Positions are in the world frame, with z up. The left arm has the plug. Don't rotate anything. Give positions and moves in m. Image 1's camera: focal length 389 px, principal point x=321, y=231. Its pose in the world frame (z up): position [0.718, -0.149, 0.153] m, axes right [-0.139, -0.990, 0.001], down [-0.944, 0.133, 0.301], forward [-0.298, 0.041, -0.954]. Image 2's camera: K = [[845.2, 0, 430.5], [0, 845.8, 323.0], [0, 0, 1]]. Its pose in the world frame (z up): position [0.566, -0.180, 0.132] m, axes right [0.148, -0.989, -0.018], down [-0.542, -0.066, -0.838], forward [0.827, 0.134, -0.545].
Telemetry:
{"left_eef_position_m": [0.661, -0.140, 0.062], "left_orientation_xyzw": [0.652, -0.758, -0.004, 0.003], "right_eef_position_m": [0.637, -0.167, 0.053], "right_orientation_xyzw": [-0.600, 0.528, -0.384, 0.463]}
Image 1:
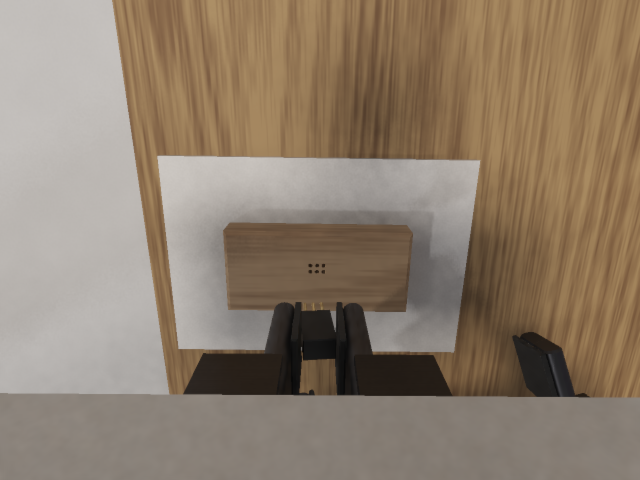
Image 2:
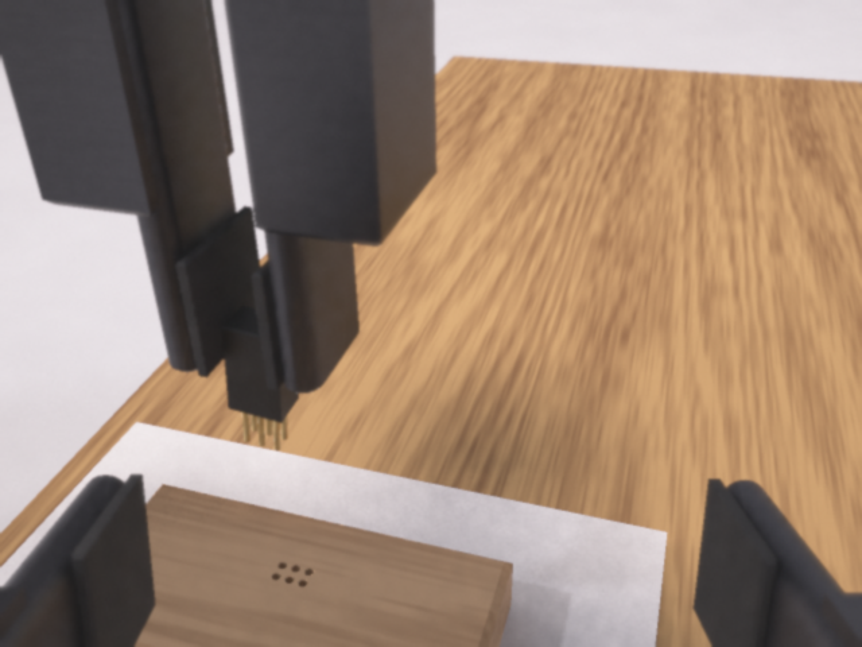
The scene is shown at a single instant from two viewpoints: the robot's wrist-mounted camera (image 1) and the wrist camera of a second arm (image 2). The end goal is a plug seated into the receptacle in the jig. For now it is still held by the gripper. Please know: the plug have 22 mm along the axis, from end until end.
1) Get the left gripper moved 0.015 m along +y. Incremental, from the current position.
[0.000, 0.015, 0.000]
